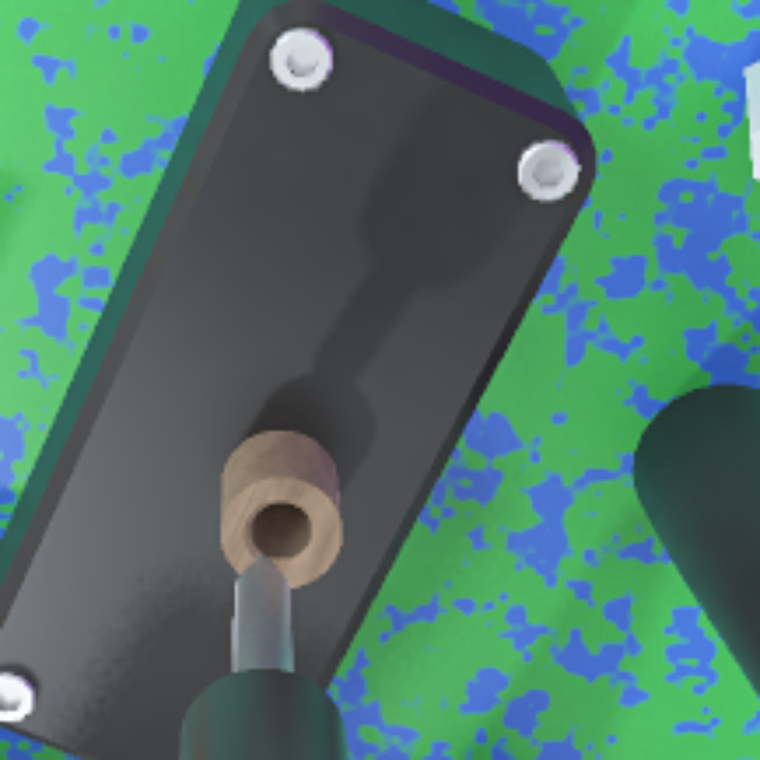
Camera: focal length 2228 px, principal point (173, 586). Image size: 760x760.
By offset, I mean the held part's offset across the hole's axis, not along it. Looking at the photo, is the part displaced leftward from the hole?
Yes
